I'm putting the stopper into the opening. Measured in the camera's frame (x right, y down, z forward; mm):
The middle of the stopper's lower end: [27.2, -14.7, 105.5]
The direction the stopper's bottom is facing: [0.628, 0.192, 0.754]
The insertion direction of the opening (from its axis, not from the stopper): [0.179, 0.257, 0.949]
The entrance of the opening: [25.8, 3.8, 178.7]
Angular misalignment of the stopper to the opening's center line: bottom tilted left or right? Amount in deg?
29° right
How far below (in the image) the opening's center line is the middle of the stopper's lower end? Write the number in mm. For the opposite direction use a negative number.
1
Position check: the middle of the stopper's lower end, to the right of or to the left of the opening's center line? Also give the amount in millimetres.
15 mm right
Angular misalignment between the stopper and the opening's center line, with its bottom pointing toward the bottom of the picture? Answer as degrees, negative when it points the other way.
-1
